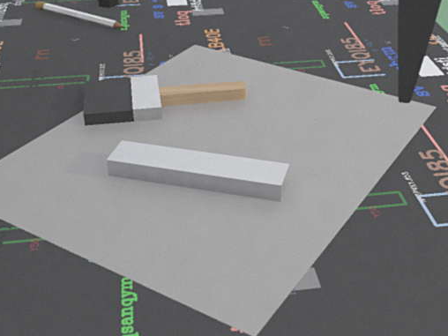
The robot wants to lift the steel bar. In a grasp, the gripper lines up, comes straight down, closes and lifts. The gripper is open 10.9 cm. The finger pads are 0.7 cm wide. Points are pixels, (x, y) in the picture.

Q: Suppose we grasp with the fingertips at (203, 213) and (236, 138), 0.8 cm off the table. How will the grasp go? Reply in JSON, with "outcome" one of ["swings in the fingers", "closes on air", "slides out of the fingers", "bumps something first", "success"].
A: {"outcome": "success"}
